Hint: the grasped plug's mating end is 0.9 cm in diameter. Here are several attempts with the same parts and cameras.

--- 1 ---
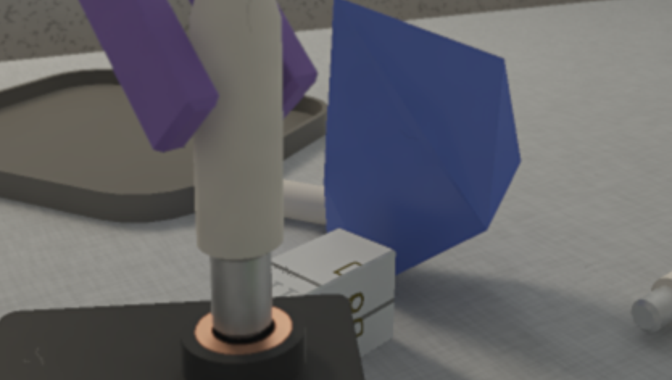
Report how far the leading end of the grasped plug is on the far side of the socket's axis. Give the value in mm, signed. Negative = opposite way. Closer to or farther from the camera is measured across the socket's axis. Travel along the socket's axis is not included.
-0.1
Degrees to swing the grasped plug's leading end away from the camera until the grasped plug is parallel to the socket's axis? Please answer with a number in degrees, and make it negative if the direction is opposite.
0
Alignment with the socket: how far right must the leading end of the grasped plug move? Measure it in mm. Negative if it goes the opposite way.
0.2

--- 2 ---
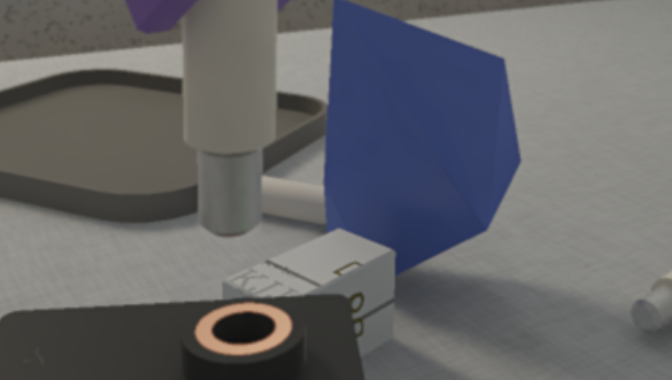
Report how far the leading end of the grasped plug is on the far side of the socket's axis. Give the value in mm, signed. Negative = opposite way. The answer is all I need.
-1.1
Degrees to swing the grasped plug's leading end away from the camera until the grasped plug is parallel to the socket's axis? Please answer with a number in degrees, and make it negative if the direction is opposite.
-3
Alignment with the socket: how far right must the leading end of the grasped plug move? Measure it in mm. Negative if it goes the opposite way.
1.7

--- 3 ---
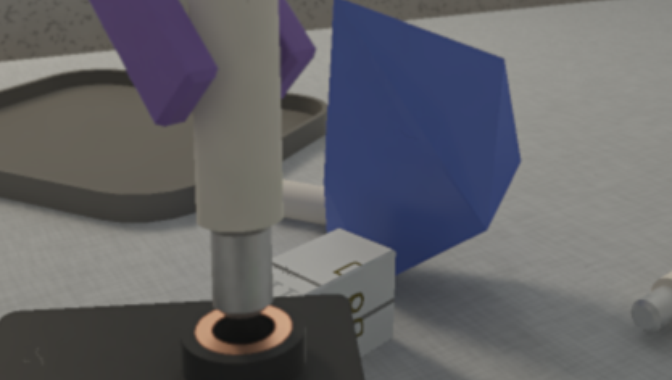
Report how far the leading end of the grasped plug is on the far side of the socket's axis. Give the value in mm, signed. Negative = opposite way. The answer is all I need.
0.1
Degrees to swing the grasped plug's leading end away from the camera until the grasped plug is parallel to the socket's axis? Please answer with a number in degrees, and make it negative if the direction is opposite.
6
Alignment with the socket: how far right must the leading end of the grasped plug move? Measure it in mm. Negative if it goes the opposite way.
0.1

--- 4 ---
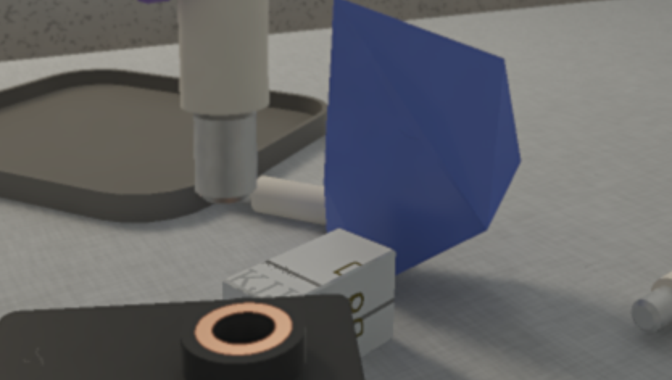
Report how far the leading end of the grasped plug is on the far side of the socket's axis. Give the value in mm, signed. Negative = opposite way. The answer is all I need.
2.9
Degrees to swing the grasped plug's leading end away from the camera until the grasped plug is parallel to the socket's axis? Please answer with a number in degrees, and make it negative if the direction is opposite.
3
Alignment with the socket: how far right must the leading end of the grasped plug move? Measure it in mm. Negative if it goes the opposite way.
2.3

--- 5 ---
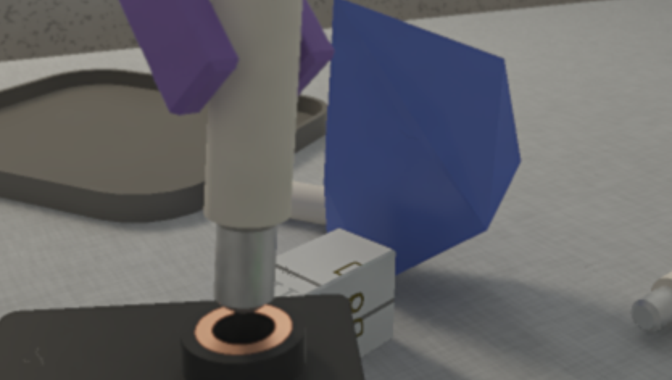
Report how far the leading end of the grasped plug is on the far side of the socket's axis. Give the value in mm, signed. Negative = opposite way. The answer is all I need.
0.0
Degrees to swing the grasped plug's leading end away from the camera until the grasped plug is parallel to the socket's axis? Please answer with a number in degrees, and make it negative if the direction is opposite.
4
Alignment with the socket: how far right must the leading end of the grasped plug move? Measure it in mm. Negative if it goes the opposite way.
0.0

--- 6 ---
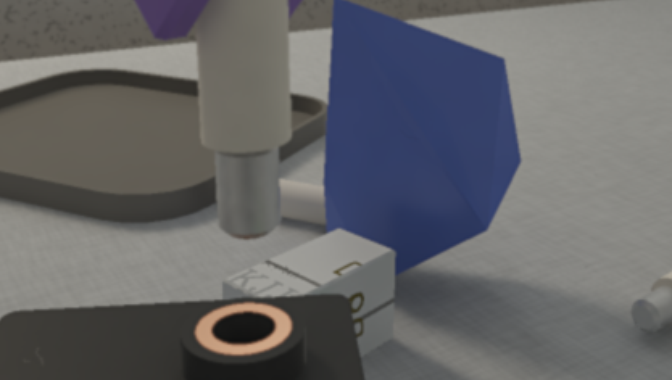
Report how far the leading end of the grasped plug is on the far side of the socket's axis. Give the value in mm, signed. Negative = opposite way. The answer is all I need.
-1.2
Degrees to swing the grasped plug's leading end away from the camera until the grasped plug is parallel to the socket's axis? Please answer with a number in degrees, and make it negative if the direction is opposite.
0
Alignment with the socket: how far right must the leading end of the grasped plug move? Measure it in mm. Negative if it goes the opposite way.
-1.1
